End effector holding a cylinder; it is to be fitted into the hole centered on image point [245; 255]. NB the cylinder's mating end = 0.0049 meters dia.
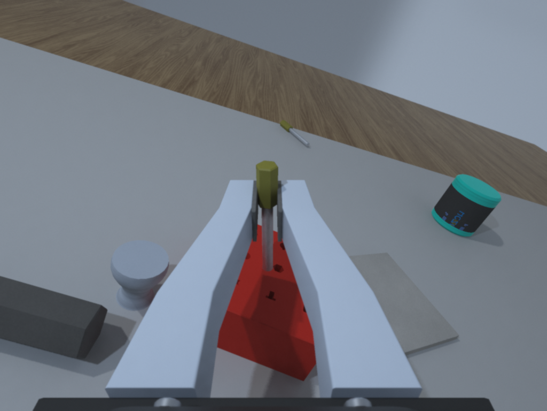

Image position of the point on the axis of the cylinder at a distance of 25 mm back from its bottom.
(267, 226)
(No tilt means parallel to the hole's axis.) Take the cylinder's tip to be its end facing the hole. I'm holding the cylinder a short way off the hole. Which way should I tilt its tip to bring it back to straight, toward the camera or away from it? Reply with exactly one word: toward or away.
toward
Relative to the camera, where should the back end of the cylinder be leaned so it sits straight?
Away from the camera
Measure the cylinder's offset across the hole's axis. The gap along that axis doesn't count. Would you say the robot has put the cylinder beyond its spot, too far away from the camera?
No
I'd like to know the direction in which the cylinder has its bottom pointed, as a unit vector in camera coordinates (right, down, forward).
[0.00, 0.83, 0.56]
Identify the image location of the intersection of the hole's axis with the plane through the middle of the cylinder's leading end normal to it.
(250, 242)
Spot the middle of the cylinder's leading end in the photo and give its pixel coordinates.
(267, 267)
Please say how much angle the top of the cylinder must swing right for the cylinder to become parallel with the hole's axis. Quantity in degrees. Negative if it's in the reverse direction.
17
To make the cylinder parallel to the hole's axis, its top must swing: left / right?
Right
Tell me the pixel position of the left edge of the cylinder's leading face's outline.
(262, 267)
